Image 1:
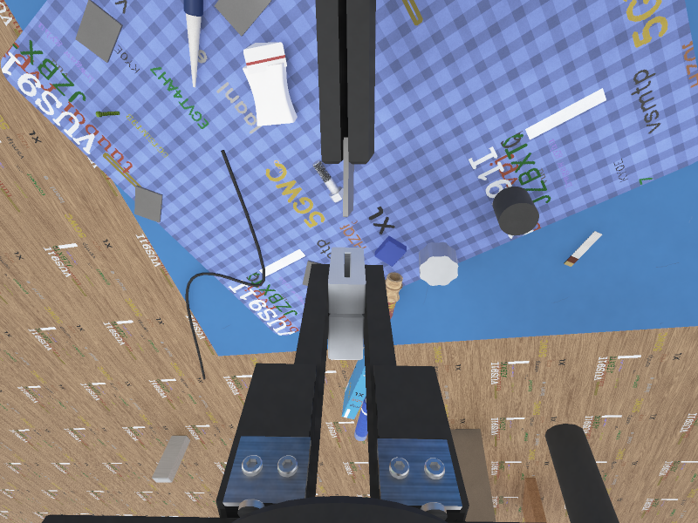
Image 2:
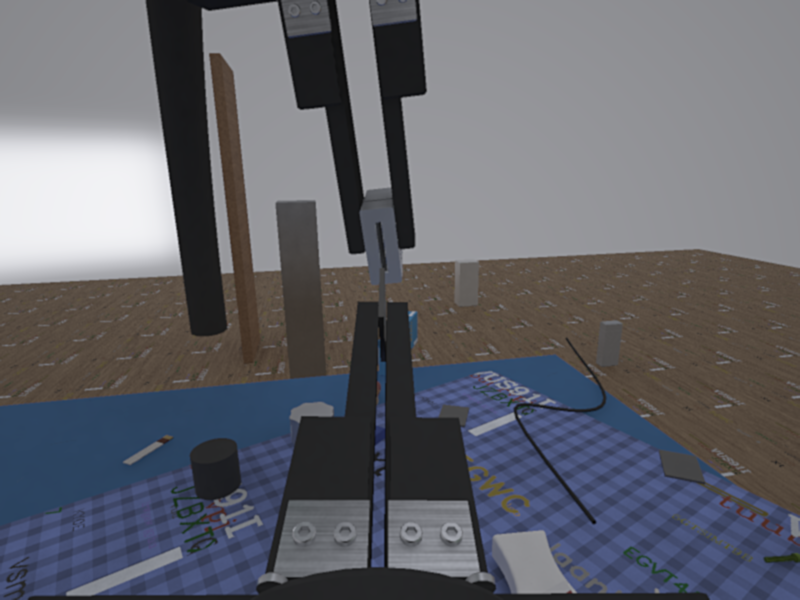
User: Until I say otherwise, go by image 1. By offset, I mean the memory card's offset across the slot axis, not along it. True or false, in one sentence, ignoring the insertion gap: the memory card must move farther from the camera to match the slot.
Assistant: False, it must not move farther from the camera.

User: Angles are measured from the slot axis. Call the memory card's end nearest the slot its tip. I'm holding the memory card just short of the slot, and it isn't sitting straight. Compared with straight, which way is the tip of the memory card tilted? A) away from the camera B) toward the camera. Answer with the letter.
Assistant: B

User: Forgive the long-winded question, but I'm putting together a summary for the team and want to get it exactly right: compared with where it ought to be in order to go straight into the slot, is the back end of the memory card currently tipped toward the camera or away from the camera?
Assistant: Away
